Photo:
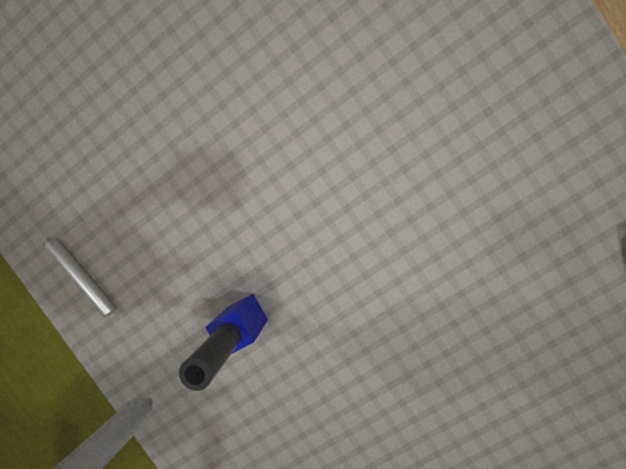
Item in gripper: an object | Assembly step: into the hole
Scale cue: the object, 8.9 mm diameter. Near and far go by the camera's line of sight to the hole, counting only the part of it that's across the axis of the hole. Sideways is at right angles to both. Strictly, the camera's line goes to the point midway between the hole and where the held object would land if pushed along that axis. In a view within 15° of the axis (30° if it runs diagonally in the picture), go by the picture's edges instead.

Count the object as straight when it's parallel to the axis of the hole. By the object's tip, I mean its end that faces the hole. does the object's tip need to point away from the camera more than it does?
no
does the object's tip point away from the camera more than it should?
yes
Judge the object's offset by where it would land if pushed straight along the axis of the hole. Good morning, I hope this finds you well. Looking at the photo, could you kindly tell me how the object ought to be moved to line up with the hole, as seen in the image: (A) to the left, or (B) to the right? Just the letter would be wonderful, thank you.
B
